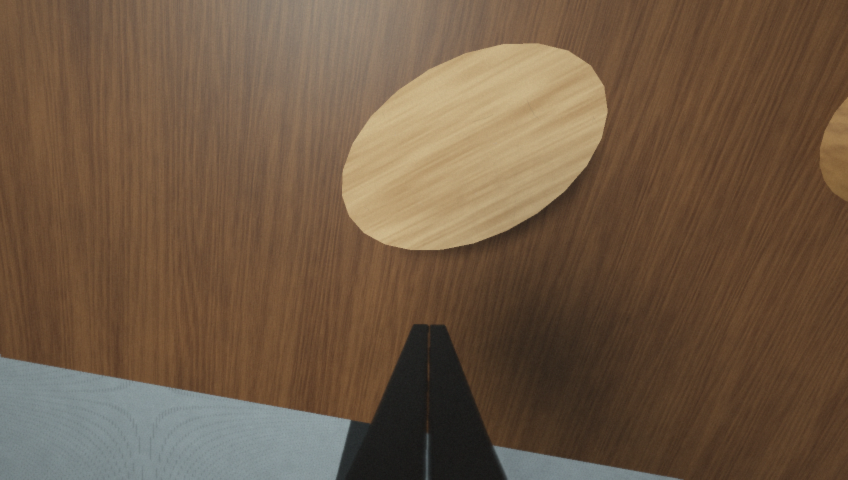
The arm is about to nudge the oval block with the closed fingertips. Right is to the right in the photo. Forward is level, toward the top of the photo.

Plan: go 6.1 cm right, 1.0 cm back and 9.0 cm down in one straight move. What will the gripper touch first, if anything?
Nothing
